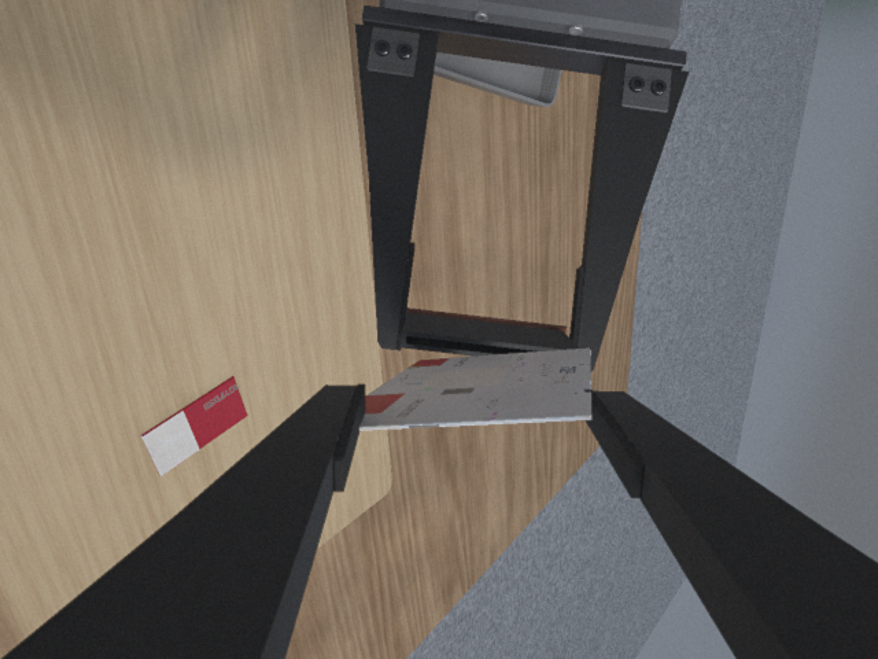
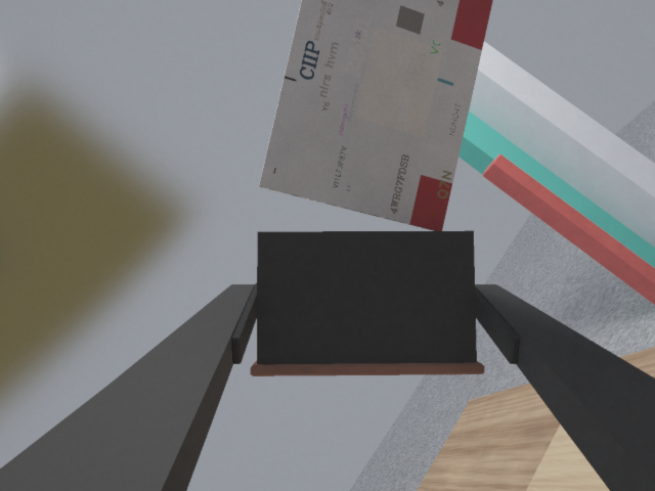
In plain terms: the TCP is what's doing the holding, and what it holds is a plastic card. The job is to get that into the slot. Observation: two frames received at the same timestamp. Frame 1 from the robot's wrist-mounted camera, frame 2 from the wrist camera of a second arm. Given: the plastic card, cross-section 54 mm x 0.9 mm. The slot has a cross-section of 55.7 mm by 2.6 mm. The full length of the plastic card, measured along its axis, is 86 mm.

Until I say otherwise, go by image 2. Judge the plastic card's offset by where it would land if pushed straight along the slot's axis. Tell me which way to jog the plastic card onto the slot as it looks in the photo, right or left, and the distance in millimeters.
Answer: Right, 3.0 millimeters
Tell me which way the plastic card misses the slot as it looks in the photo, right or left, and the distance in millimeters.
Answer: Left, 3.0 millimeters
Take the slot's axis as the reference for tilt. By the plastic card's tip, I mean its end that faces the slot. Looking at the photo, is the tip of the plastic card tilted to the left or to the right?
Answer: To the left.
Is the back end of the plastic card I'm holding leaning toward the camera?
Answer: Yes.
